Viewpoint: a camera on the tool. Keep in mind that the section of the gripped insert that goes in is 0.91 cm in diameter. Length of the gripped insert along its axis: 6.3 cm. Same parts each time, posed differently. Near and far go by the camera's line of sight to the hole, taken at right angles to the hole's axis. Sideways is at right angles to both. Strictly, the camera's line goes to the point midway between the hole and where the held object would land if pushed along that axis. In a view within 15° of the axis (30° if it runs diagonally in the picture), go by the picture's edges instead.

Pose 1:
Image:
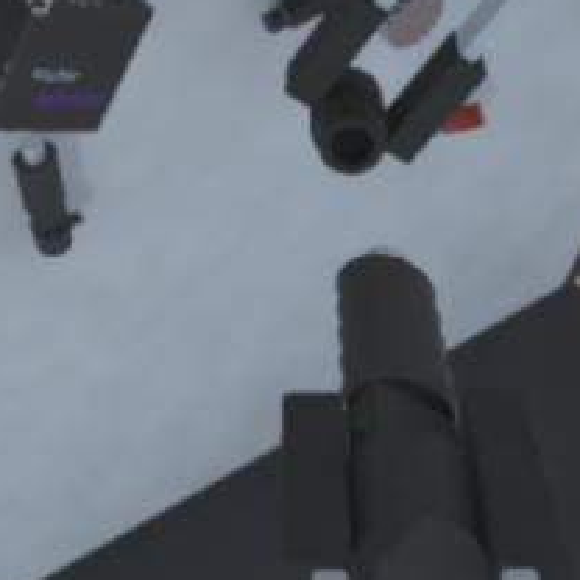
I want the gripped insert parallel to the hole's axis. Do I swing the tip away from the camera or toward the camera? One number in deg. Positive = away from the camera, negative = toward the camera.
-1
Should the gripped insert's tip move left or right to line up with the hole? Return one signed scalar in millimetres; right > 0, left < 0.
-3
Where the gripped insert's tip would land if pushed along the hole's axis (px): [361, 131]
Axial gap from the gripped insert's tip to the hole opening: 51 mm

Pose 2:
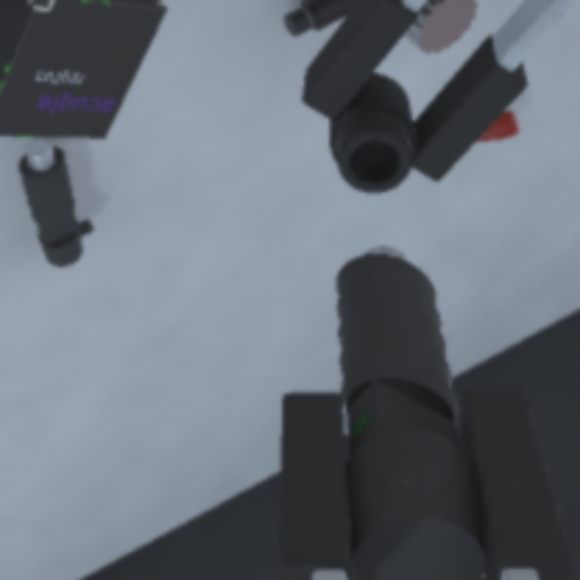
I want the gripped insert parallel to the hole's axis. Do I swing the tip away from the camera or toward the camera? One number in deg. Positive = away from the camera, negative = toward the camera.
-1
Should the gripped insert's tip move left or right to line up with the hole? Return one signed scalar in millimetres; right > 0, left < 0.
+1
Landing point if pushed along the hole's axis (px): [374, 180]
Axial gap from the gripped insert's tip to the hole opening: 30 mm

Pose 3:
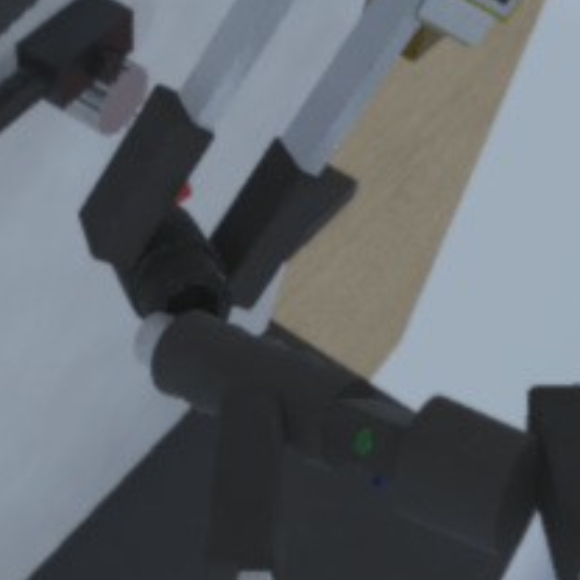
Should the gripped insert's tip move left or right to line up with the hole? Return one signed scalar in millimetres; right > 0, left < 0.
+8
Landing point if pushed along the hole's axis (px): [144, 325]
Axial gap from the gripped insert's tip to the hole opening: 4 mm
